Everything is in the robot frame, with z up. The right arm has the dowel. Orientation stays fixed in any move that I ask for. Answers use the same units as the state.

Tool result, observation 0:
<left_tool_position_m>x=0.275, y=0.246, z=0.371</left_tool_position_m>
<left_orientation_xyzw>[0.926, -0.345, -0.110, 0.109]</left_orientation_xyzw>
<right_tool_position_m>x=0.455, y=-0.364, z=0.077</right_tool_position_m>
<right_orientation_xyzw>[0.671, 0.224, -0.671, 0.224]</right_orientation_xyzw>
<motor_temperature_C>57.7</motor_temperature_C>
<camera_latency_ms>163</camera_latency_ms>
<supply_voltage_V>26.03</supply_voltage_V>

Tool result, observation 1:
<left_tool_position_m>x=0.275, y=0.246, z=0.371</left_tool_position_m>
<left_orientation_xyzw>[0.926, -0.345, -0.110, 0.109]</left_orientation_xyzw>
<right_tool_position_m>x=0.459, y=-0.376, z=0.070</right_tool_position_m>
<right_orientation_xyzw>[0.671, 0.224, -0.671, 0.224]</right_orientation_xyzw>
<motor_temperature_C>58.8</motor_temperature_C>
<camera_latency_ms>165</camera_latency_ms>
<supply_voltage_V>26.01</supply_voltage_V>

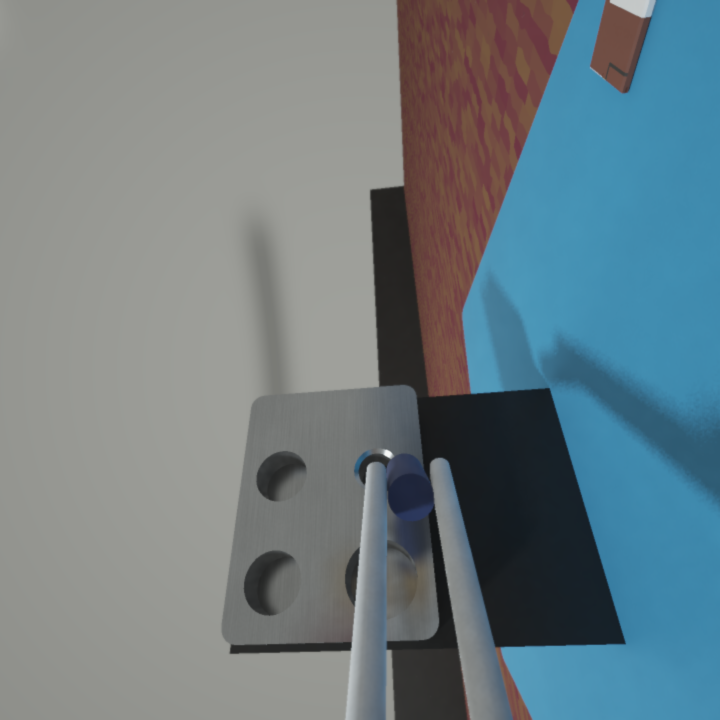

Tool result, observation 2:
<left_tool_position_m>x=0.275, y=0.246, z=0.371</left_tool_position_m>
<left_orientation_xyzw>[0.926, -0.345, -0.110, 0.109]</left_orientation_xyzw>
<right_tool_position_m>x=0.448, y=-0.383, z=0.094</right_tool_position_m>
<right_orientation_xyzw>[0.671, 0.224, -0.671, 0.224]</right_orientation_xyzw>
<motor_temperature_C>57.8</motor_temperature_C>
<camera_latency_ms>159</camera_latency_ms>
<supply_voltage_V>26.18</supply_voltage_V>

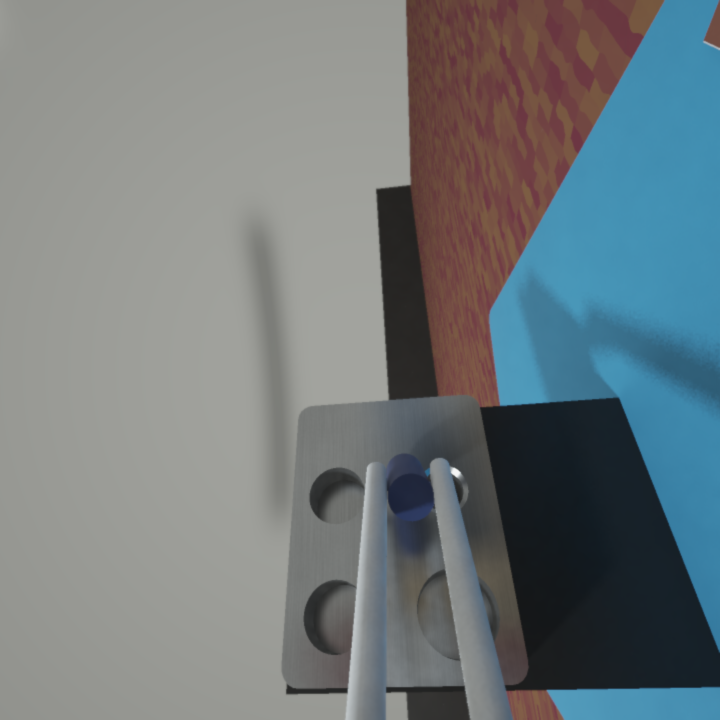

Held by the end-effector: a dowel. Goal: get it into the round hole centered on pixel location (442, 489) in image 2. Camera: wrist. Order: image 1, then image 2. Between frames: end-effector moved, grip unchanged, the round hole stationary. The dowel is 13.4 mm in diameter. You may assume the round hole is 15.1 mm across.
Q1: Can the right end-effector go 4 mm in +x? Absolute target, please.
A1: x=0.452, y=-0.383, z=0.094
